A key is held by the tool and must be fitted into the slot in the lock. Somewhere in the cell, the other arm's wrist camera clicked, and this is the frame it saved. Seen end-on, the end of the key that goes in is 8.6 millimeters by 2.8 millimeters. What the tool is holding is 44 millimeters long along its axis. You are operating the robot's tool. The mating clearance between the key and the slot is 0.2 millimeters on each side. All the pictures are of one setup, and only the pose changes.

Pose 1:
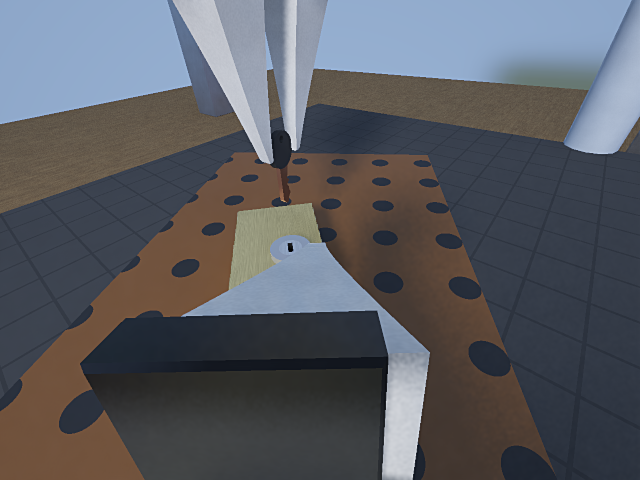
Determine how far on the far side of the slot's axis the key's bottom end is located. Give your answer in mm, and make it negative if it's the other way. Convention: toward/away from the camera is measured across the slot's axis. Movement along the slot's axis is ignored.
23

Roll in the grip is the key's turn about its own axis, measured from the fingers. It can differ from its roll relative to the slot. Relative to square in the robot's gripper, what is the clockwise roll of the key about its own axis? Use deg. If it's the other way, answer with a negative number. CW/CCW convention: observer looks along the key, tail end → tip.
-10

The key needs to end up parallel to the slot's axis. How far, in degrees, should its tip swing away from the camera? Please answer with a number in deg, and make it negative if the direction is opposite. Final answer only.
0

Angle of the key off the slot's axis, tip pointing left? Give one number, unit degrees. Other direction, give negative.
0

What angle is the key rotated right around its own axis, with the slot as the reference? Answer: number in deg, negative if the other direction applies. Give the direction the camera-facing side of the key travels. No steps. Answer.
-34
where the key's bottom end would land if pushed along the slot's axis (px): [289, 225]
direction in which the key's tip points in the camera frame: [0.03, 0.77, 0.64]

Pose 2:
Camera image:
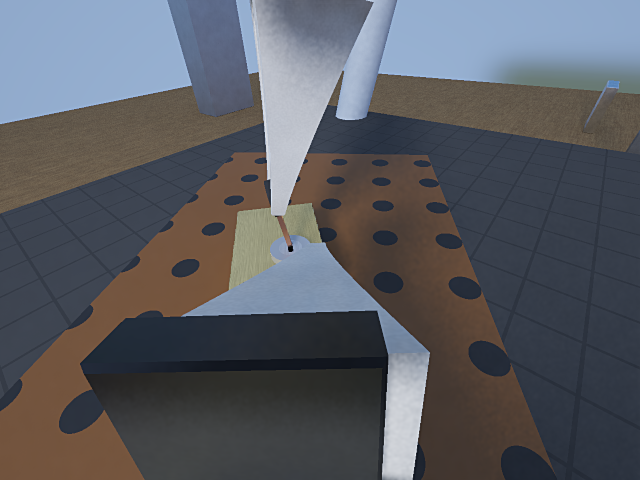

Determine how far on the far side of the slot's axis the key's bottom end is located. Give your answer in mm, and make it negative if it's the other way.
2

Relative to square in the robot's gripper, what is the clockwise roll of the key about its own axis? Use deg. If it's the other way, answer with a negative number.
-1

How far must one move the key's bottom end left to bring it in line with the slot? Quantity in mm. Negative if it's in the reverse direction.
0

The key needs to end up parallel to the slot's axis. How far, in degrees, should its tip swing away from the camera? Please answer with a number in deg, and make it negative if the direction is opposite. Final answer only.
4

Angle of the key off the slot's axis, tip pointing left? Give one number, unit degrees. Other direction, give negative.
-10

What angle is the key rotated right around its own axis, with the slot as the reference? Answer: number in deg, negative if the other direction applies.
3
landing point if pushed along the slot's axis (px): [290, 245]
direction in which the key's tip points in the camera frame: [0.22, 0.77, 0.60]
